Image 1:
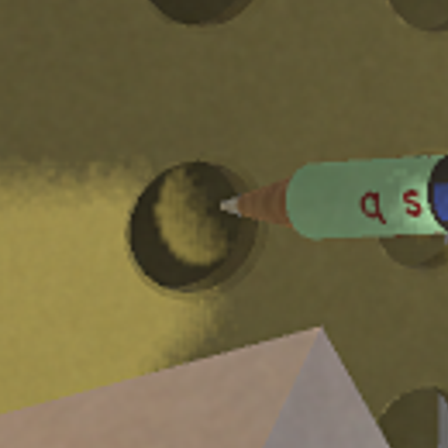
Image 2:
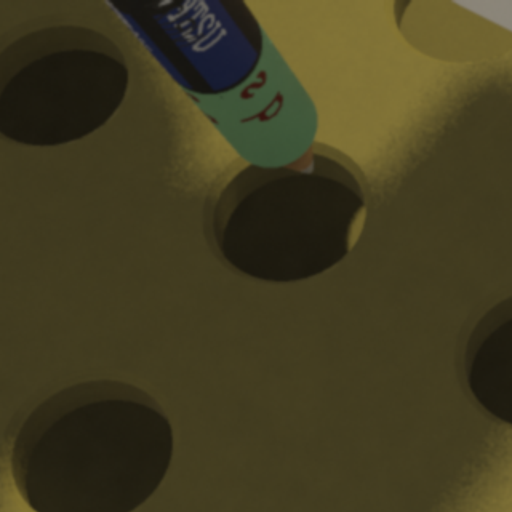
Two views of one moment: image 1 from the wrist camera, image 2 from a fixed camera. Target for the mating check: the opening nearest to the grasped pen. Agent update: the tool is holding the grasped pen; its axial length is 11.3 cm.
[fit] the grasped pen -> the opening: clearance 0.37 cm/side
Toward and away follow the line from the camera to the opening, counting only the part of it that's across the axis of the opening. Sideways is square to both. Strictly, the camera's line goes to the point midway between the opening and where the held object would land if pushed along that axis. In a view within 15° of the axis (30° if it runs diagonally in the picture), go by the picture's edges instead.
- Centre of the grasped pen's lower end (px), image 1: [222, 206]
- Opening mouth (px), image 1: [199, 227]
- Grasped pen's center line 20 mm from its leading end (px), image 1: [351, 199]
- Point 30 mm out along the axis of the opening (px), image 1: [330, 260]
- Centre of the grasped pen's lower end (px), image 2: [308, 169]
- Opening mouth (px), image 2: [287, 210]
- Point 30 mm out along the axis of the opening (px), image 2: [222, 30]
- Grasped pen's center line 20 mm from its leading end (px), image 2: [257, 103]
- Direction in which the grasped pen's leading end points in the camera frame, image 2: [0.07, 0.17, 0.98]
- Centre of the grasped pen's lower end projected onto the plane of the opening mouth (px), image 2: [324, 215]
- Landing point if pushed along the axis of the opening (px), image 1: [187, 198]
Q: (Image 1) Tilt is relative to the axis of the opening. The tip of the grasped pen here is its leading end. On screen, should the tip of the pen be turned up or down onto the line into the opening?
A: up
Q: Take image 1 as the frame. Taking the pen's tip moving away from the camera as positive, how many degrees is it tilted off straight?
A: -12°
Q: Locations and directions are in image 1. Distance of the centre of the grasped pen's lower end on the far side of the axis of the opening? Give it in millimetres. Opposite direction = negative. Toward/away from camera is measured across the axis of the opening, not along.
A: -2
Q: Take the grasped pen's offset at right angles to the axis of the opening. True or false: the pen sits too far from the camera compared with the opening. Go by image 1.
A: False
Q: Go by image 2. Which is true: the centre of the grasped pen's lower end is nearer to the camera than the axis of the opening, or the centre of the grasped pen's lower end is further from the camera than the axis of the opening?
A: Nearer
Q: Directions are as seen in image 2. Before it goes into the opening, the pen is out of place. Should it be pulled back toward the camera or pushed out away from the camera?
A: Pushed out
